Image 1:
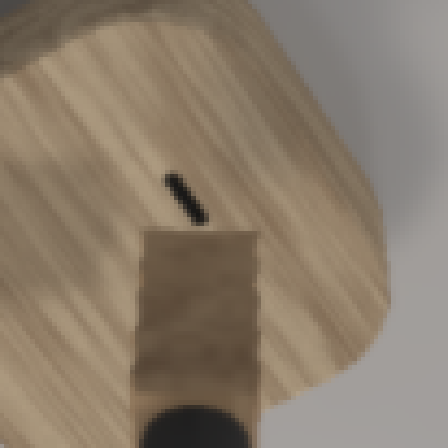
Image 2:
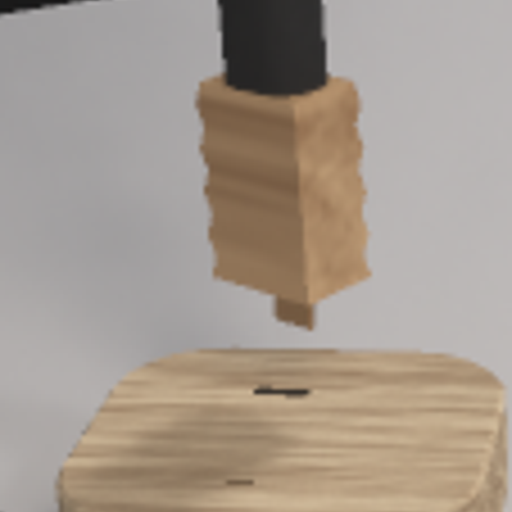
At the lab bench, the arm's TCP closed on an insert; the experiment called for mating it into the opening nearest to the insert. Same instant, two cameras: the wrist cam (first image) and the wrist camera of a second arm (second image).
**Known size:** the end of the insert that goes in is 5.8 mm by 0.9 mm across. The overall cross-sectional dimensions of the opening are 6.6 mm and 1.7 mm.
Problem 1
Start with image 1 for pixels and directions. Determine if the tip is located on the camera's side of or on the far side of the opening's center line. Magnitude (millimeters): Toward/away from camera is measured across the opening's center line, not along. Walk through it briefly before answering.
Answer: Image 1: tip at (201, 262), opening at (186, 199)
Image 2: tip at (295, 323), opening at (282, 392)
Let g be the gap along the axis, d the offset away from image 1's camera, and s the offset to the right in image 1
s ≈ 1.4 mm
In image 1 it looks 5.5 mm out along the axis: 0.53 g + 0.85 d - 0.01 s = 5.5
In image 2 it looks 7.4 mm out along the axis: 0.91 g - 0.29 d + 0.29 s = 7.4
Solving: g = 8.1 mm, d = 1.4 mm
=> Far side, 1.4 mm
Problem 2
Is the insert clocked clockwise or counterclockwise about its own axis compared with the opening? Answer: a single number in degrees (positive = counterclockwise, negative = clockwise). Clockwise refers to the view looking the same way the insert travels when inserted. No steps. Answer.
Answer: -31
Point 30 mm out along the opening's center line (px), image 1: (182, 399)
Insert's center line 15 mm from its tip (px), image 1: (198, 364)
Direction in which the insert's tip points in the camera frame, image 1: [0.02, -0.53, 0.85]
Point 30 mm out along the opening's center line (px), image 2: (261, 132)
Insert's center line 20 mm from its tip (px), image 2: (281, 149)
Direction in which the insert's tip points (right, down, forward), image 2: [0.01, 0.89, 0.46]
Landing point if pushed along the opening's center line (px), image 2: (300, 390)
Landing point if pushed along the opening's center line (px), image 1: (201, 212)
